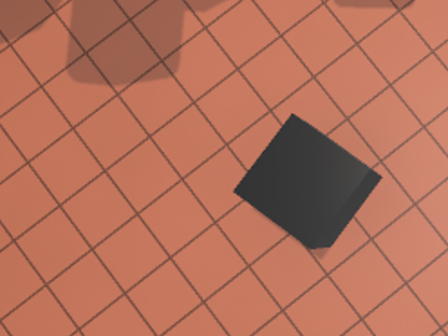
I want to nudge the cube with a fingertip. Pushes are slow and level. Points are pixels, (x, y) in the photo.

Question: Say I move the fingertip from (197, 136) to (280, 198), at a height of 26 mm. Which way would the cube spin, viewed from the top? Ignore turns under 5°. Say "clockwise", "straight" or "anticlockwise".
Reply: anticlockwise
